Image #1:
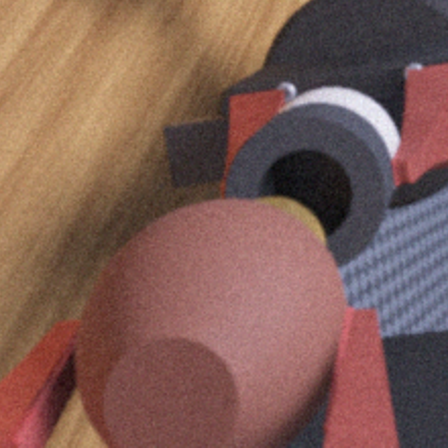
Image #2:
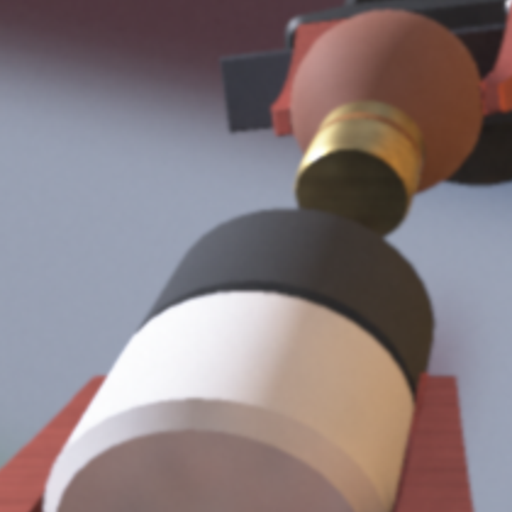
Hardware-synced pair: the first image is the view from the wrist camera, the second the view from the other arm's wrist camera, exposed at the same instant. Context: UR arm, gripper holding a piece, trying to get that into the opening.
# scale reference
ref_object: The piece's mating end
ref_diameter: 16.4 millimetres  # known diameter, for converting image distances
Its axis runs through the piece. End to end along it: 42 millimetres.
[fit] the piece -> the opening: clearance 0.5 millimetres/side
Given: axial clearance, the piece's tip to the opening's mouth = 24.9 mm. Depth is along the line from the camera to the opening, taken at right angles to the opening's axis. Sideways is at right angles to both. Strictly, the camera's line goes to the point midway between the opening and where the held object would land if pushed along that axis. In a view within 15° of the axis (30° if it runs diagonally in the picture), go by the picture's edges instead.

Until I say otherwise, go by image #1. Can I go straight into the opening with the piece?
Yes. It's lined up and straight, so slide it straight in.
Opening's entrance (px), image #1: (305, 195)
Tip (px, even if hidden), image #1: (273, 248)
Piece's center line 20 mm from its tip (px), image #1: (235, 305)
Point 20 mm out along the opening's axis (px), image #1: (280, 234)
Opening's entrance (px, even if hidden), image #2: (303, 318)
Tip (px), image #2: (351, 197)
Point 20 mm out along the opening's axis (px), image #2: (343, 215)
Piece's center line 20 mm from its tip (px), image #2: (380, 125)
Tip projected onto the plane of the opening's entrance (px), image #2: (303, 320)
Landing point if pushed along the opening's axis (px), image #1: (306, 197)
